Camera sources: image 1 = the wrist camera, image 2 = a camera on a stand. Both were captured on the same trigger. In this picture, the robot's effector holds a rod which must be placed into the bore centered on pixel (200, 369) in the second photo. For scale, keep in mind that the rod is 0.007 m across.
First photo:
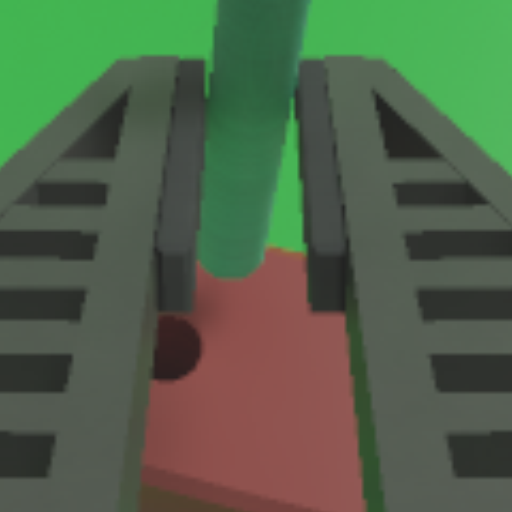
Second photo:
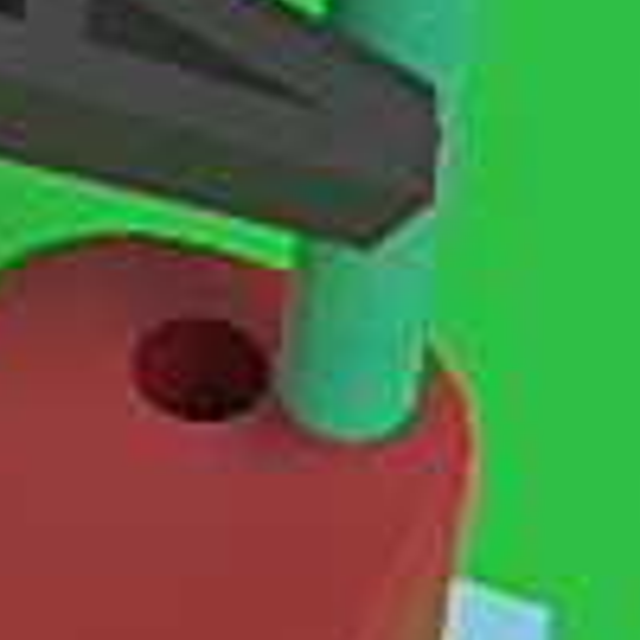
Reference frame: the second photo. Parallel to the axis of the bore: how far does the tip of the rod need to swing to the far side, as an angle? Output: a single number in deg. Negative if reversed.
-7

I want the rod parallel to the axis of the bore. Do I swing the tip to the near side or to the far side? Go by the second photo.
Near side

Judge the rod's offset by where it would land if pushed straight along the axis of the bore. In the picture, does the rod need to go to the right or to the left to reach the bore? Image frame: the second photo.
It needs to go to the left.

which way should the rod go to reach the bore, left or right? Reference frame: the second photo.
left

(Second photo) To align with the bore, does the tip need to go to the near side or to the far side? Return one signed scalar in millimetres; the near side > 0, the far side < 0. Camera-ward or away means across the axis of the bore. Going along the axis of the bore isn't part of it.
-7

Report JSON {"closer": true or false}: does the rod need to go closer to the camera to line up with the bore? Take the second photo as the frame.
{"closer": false}
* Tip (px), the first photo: (230, 248)
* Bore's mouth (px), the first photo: (166, 348)
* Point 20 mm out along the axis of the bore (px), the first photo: (146, 259)
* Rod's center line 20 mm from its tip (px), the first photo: (244, 142)
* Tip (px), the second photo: (346, 380)
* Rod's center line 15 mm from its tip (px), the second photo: (369, 205)
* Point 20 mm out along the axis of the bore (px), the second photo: (230, 104)
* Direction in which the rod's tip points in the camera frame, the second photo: [-0.07, 0.55, 0.83]
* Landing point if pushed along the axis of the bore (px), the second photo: (332, 482)
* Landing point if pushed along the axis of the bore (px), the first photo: (234, 283)

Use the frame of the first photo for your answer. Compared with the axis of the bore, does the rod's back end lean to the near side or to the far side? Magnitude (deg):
1° to the near side
